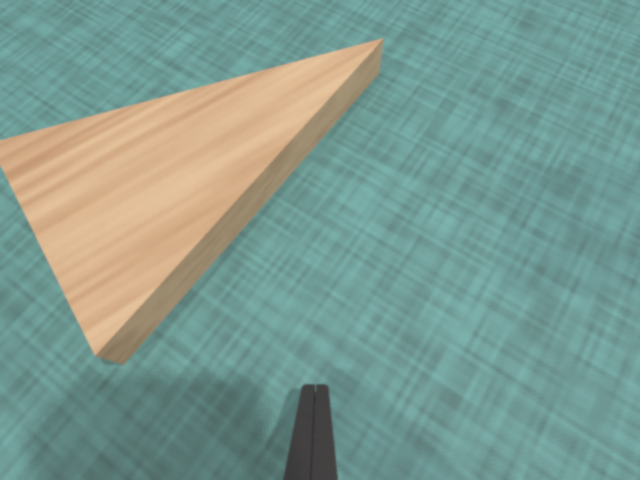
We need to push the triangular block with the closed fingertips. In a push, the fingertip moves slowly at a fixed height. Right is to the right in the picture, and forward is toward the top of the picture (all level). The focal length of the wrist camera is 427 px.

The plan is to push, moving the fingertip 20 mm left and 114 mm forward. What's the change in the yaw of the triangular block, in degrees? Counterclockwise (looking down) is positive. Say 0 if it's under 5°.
30
